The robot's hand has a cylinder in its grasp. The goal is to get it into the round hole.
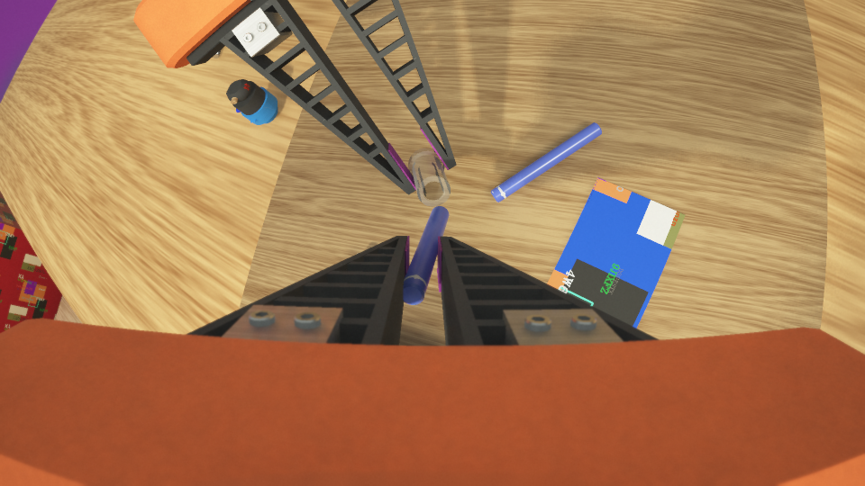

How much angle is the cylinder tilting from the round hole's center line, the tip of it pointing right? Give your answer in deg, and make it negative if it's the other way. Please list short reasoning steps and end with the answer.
Tip at (440, 213)
50 mm back along its center line: (423, 261)
If it were straight, that would be at (458, 274)
The difference has a component of 29.9 px left
At about 2.7 px/mm, that's 29.9 / 2.7 = 11.1 mm
Its back end leans asin(11.1 / 50) = 13° that way, so its tip points right
=> 13
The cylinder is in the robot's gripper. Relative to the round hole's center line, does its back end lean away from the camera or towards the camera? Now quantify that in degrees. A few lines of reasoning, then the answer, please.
Tip at (440, 213)
50 mm back along its center line: (423, 261)
If it were straight, that would be at (458, 274)
The difference has a component of 18.9 px towards the camera
At about 2.23 px/mm, that's 18.9 / 2.23 = 8.5 mm
Its back end leans asin(8.5 / 50) = 10° that way, so its tip points away from the camera
=> 10 degrees towards
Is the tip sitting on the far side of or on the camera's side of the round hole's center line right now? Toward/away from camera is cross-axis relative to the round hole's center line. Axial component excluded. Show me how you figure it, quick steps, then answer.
Tip at (440, 213), round hole at (433, 191)
Gap along the axis ≈ 3.4 mm
Pushed straight in, it lands at (439, 210)
Its miss has a component of 19.8 px away from the camera
Scale that way ≈ 1.92 px/mm
Offset = 19.8 / 1.92 = 10.3 mm
=> Far side
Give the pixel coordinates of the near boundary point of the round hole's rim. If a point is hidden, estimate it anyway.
(431, 182)
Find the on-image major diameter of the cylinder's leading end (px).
14
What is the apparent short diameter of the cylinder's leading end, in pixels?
13
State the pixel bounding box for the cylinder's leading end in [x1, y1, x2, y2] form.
[433, 207, 447, 220]
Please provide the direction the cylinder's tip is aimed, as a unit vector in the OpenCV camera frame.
[0.14, -0.41, 0.90]
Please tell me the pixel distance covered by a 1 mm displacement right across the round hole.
2.2
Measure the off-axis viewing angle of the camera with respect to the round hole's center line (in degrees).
25
